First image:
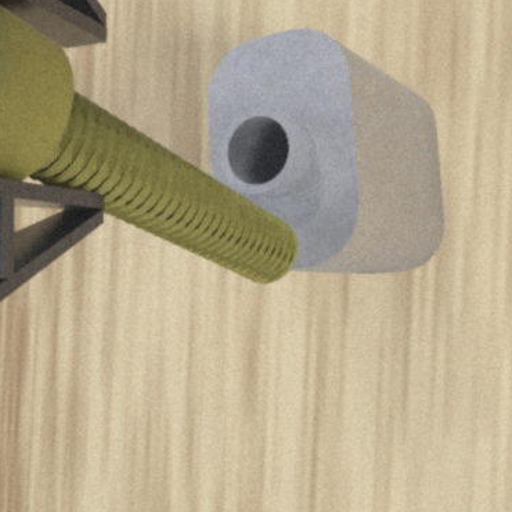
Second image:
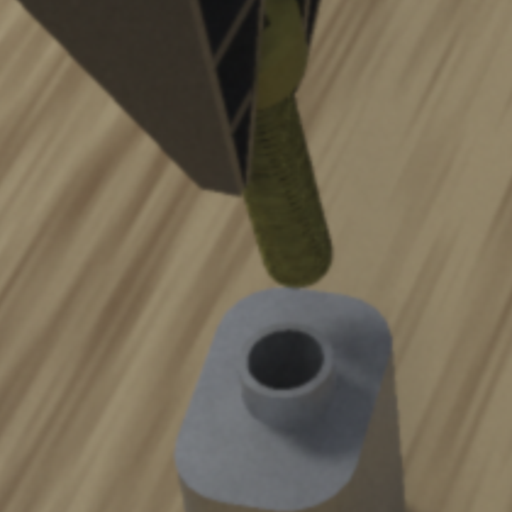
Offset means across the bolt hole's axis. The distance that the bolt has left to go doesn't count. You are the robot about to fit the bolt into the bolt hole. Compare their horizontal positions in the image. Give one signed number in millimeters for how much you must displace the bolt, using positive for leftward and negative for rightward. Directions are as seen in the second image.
+4 mm
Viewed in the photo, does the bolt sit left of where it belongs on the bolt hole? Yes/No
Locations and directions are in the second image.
No
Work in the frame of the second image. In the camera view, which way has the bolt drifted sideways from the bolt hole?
To the right
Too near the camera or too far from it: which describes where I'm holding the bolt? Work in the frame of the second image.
Too far from it.
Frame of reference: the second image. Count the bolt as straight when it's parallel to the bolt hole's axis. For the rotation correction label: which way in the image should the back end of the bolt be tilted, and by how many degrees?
Right, 4°
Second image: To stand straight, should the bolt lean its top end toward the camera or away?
away
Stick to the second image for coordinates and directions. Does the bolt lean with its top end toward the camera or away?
toward
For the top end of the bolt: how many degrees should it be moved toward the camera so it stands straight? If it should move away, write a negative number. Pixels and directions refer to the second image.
-12°
